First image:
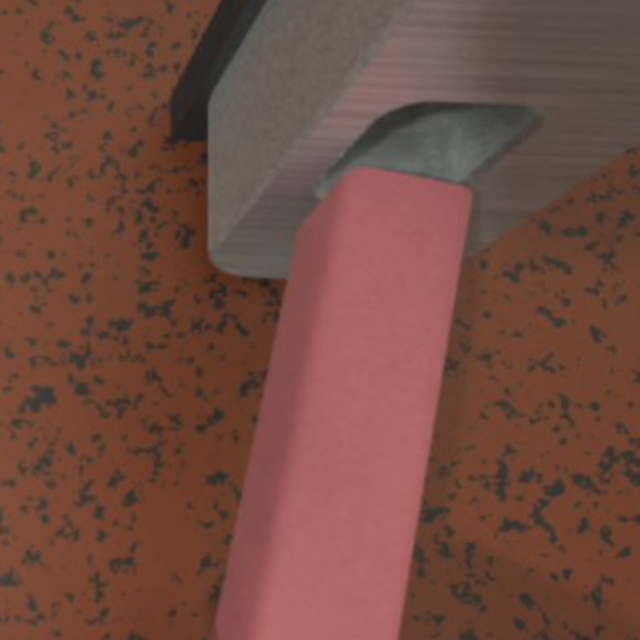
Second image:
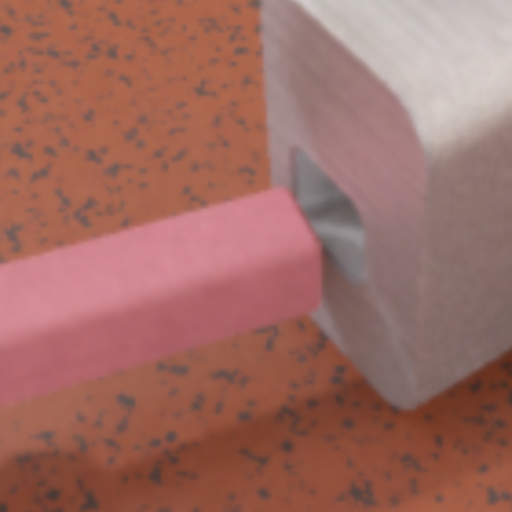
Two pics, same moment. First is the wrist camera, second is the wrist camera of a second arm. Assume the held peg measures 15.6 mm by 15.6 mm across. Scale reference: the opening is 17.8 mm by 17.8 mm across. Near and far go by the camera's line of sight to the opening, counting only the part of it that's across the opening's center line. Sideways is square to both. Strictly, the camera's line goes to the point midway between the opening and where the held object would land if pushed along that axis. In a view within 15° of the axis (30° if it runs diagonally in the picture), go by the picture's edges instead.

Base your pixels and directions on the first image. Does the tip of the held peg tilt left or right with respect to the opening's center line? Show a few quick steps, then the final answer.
Tip at (380, 208)
50 mm back along its center line: (312, 562)
If it were straight, that would be at (393, 580)
The difference has a component of 76.5 px left
At about 9.61 px/mm, that's 76.5 / 9.61 = 8.0 mm
Its back end leans asin(8.0 / 50) = 9° that way, so its tip points right
=> right
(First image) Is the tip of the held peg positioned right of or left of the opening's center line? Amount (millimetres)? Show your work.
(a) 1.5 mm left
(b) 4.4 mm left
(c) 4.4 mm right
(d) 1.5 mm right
Tip at (380, 208), opening at (419, 158)
Gap along the axis ≈ 3.1 mm
Pushed straight in, it lands at (379, 187)
Its miss has a component of 42.4 px left
Scale that way ≈ 9.67 px/mm
Offset = 42.4 / 9.67 = 4.4 mm
=> b
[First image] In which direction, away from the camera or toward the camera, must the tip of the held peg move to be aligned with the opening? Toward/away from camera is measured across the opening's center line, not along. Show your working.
The first image: tip at (380, 208), opening at (419, 158)
The second image: tip at (306, 246), opening at (326, 216)
Let g be the gap along the axis, d the offset away from the first image's camera, and s the offset to the right in the first image
s ≈ -4.4 mm
In the first image it looks 4.9 mm out along the axis: 0.86 g + 0.52 d + 0.01 s = 4.9
In the second image it looks 2.6 mm across the axis (down is positive): 0.94 d + 0.33 s = 2.6
Solving: g = 3.1 mm, d = 4.3 mm
=> toward
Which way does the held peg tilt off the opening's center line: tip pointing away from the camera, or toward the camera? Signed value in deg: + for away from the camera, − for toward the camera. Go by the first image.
+9
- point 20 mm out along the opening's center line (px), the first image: (426, 307)
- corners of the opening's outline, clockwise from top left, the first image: (395, 105), (552, 111), (440, 203), (308, 197)
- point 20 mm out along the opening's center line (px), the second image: (215, 276)
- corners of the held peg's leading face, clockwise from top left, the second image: (289, 187), (322, 244), (322, 305), (290, 248)
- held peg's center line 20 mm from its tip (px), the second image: (183, 282)
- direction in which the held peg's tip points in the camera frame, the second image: [0.92, -0.27, 0.27]
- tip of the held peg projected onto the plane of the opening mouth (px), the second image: (322, 237)
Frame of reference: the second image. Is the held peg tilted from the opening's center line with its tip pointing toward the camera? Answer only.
yes
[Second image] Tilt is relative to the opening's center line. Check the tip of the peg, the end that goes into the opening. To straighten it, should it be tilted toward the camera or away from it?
Away from it
